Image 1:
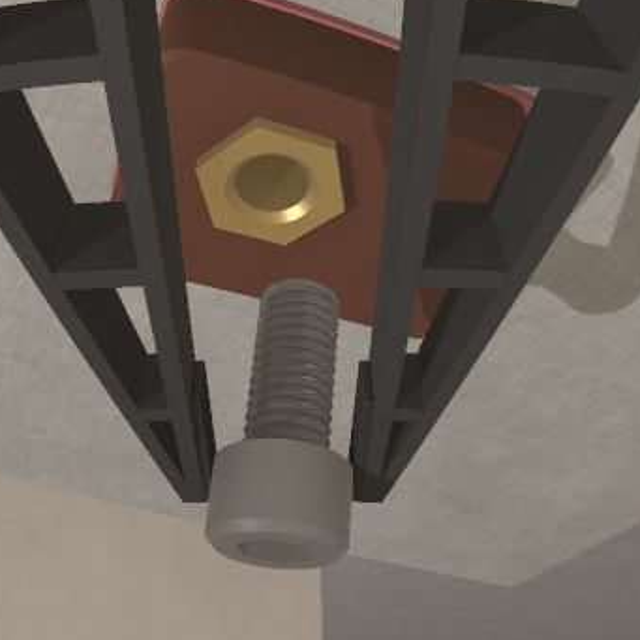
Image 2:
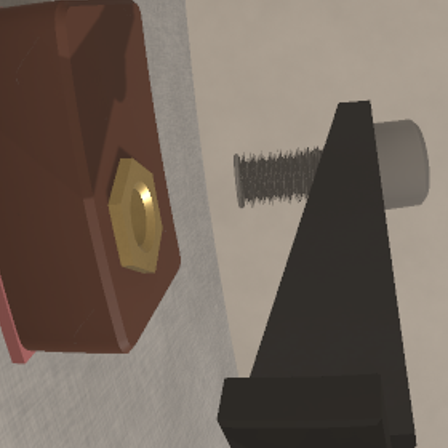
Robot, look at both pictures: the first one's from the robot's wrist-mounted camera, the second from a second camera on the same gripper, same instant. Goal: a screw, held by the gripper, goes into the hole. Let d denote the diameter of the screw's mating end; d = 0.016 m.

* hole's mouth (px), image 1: [271, 190]
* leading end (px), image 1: [300, 300]
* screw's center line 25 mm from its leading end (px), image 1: [289, 412]
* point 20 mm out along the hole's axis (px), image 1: [270, 253]
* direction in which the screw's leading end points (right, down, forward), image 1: [0.09, -0.91, 0.40]
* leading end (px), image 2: [236, 181]
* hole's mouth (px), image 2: [143, 217]
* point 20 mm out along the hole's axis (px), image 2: [211, 212]
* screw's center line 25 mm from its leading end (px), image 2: [326, 172]
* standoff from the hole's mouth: 27.7 mm
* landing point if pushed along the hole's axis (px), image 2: [141, 188]
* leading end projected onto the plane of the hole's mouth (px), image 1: [298, 208]
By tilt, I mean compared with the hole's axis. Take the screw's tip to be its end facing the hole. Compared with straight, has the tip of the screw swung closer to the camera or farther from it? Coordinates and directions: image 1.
closer
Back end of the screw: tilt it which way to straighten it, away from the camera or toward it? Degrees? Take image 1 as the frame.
Toward the camera, 6.5°
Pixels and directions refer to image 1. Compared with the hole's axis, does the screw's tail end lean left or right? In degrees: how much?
5.1° left
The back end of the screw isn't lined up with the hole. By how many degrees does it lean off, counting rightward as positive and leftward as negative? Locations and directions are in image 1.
-5.1°
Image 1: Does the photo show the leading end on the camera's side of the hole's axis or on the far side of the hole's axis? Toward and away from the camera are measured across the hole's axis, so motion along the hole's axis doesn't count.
far side
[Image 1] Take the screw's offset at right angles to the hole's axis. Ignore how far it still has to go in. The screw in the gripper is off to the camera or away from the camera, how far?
Away from the camera, 5.5 mm.
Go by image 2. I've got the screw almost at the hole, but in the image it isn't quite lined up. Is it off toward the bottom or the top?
top
